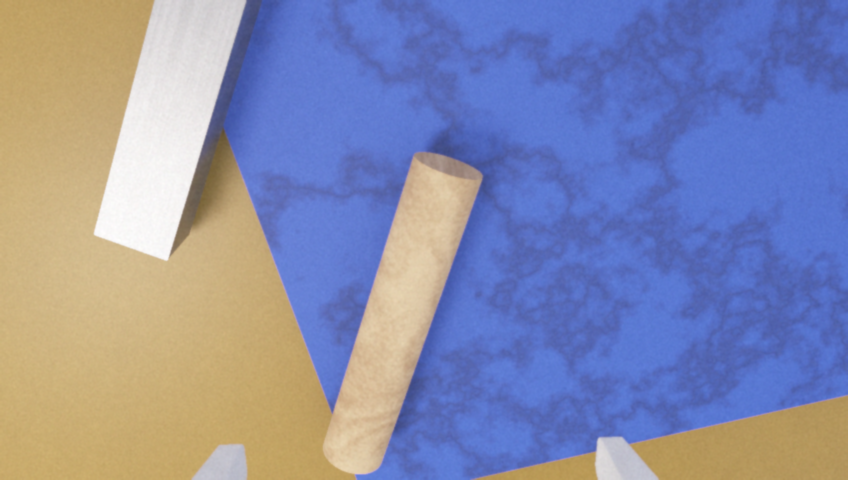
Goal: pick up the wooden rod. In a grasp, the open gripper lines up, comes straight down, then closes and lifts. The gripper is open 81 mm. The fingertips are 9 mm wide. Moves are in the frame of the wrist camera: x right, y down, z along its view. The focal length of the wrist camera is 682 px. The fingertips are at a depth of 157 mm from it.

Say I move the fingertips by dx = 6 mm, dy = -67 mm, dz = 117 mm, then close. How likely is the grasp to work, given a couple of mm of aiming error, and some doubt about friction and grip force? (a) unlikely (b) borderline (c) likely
b
